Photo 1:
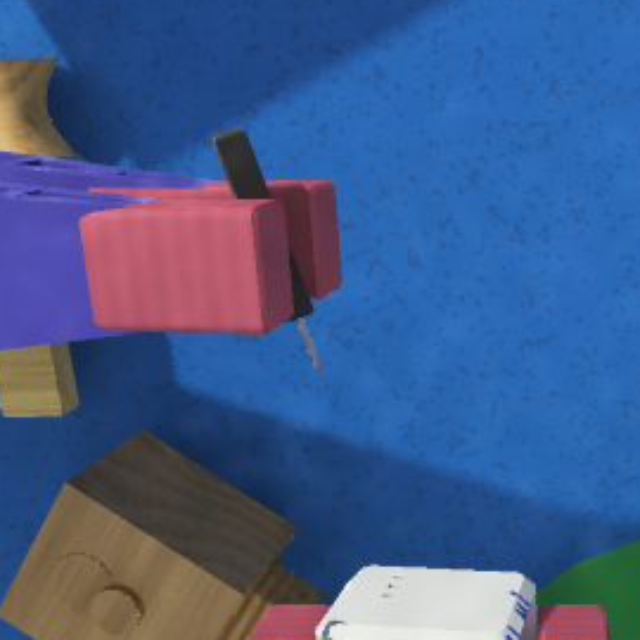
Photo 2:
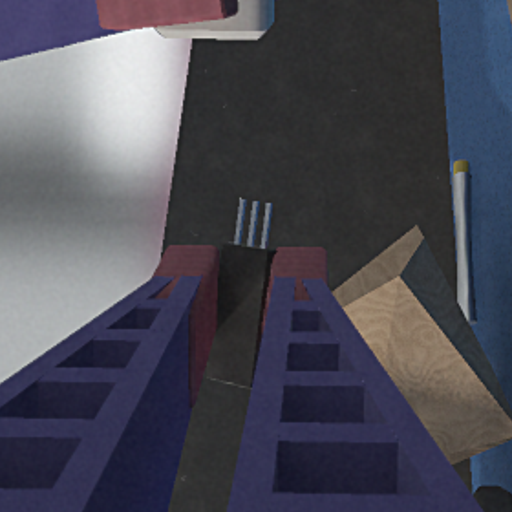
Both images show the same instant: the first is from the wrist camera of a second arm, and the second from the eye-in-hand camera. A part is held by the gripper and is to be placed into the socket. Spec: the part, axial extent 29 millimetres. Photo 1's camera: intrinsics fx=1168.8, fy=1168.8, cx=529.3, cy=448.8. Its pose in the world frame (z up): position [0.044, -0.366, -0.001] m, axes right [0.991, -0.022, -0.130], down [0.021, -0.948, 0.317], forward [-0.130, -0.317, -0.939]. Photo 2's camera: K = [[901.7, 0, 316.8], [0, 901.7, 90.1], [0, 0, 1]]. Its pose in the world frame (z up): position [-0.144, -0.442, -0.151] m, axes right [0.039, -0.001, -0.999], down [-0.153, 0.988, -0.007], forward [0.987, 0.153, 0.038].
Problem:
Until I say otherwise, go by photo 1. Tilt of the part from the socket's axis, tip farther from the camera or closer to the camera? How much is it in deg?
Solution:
1° farther

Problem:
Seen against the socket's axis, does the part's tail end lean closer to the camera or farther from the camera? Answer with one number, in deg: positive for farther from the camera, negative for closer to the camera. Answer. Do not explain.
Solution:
-1

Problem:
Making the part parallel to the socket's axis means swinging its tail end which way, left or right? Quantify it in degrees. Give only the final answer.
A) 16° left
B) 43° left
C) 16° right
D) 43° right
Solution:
C

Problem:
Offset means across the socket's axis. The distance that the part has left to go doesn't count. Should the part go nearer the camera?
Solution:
Yes

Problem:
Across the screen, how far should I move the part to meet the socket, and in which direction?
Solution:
7.1 mm to the right

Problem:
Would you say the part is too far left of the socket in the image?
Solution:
Yes

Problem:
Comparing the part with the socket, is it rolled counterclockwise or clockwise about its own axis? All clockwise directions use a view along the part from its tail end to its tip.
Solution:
Counterclockwise

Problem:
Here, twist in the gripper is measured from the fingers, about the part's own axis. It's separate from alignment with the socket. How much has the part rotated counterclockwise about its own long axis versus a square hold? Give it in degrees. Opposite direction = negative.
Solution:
27
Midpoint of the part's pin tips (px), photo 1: (318, 367)
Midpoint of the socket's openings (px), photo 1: (393, 585)
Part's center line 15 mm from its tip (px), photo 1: (273, 251)
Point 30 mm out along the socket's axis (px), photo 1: (377, 350)
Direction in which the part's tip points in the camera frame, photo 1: [0.28, 0.88, 0.38]
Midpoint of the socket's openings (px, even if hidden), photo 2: (229, 35)
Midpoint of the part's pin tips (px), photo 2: (256, 200)
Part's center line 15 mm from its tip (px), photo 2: (244, 293)
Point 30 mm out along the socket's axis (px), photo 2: (229, 206)
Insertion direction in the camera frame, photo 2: [0.01, -0.99, -0.15]
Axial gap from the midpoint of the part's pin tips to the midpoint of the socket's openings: 2.63 cm
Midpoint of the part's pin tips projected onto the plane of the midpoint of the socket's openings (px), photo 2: (256, 41)
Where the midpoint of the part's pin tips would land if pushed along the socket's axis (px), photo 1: (334, 563)
